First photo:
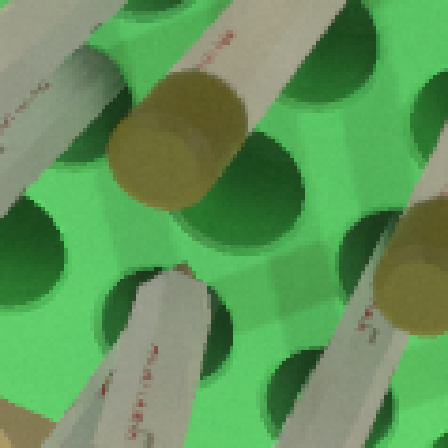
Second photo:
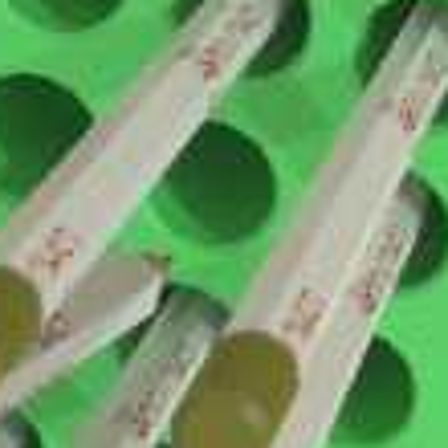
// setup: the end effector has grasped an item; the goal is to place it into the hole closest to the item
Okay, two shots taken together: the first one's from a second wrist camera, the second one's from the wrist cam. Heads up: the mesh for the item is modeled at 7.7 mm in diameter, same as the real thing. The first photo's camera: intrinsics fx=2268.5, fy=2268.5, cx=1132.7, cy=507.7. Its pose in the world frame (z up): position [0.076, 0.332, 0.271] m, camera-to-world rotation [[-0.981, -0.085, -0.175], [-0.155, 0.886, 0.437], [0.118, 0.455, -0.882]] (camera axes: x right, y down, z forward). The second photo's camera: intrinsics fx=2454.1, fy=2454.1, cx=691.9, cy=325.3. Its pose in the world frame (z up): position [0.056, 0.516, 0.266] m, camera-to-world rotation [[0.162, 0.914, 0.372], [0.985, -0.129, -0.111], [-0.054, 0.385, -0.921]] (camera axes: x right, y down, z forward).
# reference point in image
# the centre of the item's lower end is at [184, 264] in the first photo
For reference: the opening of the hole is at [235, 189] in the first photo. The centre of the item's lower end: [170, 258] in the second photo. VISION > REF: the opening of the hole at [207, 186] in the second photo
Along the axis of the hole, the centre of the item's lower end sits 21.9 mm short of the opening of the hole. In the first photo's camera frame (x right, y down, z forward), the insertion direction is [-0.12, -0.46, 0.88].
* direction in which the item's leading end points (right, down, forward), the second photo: [0.14, -0.24, 0.96]
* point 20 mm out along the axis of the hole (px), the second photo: [163, 248]
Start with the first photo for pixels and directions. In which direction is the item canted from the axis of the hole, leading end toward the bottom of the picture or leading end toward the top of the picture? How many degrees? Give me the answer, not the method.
2 degrees down
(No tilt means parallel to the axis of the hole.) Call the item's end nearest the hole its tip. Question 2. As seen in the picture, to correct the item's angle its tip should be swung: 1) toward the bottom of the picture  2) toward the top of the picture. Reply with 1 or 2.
2
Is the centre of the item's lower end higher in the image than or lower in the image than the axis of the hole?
lower
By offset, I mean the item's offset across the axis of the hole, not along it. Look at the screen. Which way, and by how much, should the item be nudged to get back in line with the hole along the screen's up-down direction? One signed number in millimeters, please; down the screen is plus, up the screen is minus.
-1.1 mm
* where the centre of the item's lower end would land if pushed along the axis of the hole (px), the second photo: [218, 189]
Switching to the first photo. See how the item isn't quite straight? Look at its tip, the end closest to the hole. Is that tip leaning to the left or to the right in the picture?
Left
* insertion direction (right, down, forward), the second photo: [0.05, -0.38, 0.92]
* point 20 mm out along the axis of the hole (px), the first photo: [193, 249]
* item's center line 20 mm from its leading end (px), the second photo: [101, 301]
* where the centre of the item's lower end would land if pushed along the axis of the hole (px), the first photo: [231, 197]
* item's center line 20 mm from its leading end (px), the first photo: [169, 326]
